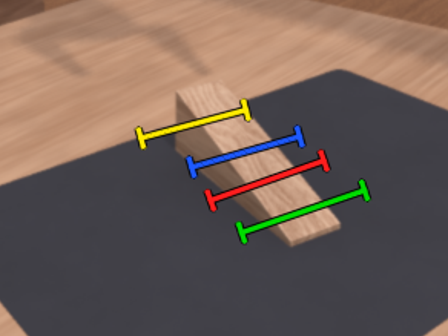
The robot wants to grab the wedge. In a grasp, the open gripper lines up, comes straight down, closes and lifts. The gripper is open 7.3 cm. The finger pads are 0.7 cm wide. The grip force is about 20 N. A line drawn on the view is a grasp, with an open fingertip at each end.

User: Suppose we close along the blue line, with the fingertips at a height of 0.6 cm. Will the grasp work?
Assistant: Yes.
